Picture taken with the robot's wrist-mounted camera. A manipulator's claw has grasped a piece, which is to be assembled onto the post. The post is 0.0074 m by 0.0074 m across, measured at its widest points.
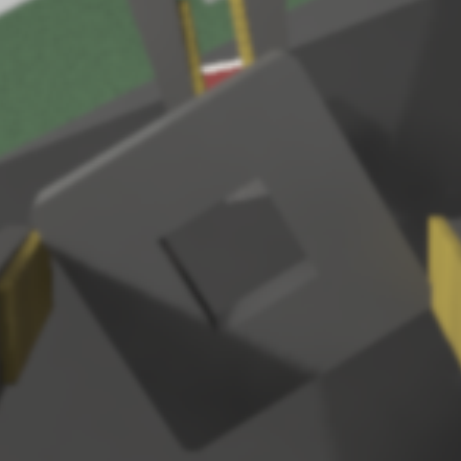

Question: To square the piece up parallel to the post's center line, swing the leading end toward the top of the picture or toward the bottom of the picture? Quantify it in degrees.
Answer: Up, 1°
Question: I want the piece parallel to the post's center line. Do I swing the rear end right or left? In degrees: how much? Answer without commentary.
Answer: Left, 3°
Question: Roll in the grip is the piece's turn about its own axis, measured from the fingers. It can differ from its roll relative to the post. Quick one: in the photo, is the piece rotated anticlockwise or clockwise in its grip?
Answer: It's rotated anticlockwise in its grip.
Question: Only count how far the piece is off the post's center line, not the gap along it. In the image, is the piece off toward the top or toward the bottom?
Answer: Bottom
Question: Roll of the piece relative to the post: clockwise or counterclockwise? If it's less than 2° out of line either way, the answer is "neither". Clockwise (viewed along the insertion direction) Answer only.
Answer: Counterclockwise
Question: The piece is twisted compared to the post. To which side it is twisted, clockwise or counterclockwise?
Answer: Counterclockwise
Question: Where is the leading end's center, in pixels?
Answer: [233, 240]
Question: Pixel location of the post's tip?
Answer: [243, 177]
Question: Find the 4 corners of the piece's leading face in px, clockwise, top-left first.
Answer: [30, 197], [282, 43], [425, 281], [186, 430]
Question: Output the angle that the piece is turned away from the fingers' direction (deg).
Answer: 5°
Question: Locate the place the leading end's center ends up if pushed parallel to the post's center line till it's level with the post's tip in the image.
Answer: [231, 221]
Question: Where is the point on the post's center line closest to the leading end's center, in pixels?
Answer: [247, 193]
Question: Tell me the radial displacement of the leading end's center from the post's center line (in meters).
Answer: 0.0078 m
